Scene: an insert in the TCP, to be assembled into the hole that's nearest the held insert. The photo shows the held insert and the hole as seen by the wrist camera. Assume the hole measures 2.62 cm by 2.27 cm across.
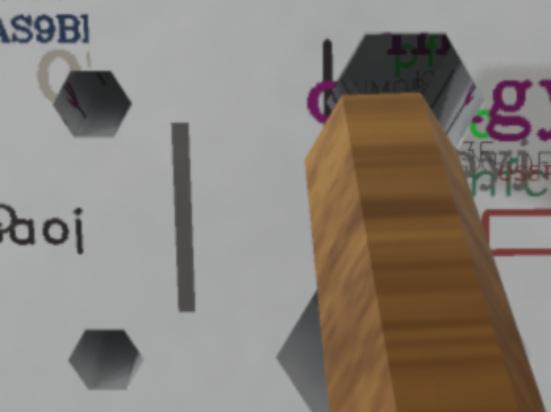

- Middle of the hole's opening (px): [405, 101]
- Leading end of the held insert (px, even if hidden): [381, 154]
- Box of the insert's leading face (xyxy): [314, 96, 447, 211]
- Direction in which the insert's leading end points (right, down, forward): [-0.09, -0.39, 0.92]
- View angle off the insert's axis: 23.2°
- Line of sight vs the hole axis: 14.5°
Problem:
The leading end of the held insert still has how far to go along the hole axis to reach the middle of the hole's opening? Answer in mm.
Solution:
Can't tell exactly from nearly end-on: about 24 to 51 mm. A look from the side would help.
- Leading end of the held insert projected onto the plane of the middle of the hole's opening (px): [374, 104]
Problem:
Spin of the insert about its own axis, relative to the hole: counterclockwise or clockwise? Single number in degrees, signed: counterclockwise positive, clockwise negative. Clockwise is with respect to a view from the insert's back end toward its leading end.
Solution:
0.9
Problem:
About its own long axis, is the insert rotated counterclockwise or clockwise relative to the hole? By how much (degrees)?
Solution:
Counterclockwise, 0.9°
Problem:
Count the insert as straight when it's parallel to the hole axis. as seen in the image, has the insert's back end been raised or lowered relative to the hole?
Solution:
it's been lowered.
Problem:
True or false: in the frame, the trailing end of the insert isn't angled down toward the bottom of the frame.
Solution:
False
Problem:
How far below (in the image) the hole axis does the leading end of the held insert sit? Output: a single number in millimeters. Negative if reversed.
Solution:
0.4
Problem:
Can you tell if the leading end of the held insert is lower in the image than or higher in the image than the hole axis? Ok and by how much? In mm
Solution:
Lower, 0.4 mm
